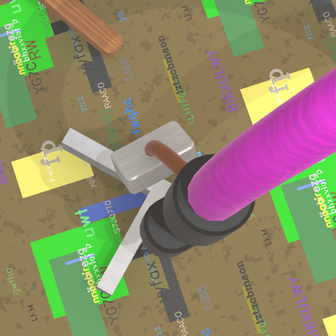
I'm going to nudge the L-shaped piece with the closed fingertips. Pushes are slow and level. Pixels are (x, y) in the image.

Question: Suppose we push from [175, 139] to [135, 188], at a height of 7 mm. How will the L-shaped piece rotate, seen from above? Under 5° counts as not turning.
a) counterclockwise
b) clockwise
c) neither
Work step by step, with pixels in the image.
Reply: In the image, it goes mostly down.
The center of mass is at [123, 203].
The push's line passes through the center of mass.
Pushing down, through the center of mass, slides it with almost no turn.
Answer: c
